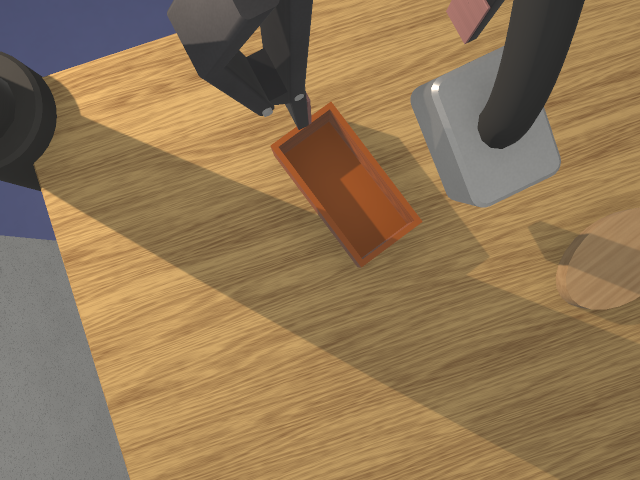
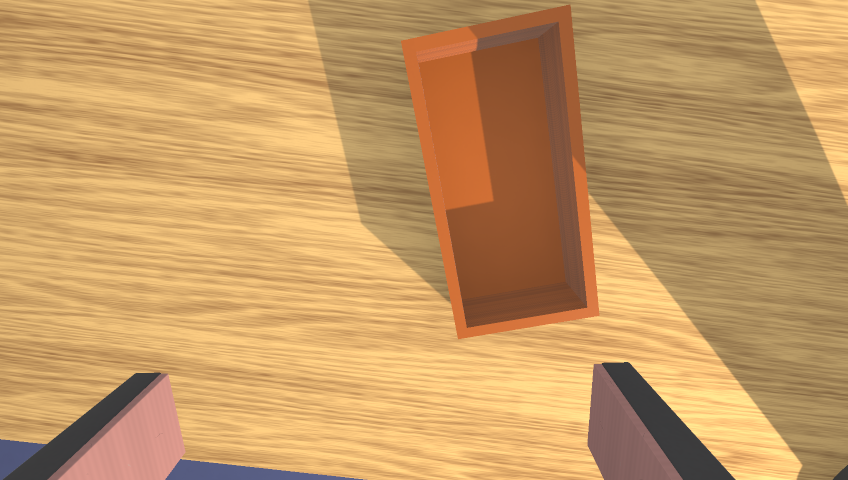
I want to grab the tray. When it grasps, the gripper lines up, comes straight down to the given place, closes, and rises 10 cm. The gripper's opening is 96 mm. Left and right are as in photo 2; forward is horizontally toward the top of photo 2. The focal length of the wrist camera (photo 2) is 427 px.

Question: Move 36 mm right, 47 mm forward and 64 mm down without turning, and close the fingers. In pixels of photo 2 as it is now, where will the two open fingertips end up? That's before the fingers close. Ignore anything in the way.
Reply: (362, 178) and (641, 168)

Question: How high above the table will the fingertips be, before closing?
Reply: 23 mm

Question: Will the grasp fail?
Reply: No

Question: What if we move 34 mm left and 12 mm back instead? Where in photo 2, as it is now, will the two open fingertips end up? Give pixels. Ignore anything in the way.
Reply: (48, 454) and (441, 447)

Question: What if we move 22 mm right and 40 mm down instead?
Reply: (316, 332) and (615, 325)
